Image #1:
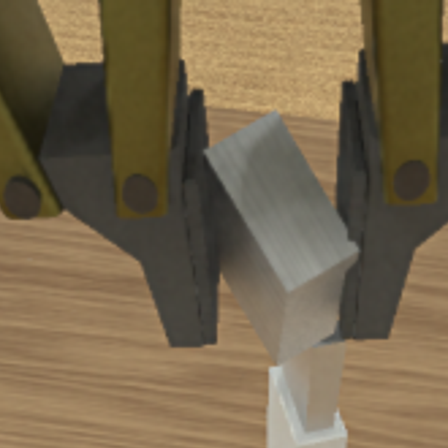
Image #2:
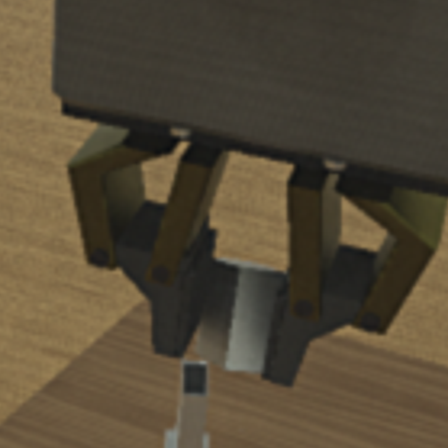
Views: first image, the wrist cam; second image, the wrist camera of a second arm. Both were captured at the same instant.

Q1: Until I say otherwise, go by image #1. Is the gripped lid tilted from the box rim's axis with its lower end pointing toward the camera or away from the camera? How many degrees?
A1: away, 21.4°
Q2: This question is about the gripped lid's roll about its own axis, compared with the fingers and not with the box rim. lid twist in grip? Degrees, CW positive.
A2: -29.8°
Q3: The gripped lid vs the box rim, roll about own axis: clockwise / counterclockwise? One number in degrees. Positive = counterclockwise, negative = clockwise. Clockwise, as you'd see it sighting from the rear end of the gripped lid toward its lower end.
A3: 16.4
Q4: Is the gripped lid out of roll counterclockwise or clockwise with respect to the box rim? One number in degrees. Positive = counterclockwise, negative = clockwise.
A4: 16.4
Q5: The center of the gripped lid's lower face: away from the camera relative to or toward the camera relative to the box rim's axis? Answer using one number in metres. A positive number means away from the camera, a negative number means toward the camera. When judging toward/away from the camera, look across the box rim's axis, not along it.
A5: -0.003
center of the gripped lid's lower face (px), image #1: (272, 295)
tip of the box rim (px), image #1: (316, 309)
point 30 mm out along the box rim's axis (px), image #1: (332, 133)
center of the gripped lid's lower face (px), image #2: (231, 363)
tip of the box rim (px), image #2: (195, 378)
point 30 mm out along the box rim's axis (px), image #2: (206, 271)
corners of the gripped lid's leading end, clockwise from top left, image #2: (194, 353), (236, 357), (269, 374), (224, 370)
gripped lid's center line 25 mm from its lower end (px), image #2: (246, 264)
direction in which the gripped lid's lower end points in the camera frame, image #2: [-0.14, 0.98, 0.14]
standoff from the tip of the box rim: 0.005 m
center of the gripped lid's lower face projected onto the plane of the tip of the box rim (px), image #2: (228, 380)
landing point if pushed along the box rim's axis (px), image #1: (271, 318)
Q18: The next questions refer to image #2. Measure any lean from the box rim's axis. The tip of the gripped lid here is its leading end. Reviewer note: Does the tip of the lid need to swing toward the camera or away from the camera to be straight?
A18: The tip needs to swing 21.5° away from the camera.
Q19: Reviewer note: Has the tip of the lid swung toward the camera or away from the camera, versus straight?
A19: The tip has swung 21.5° toward the camera.
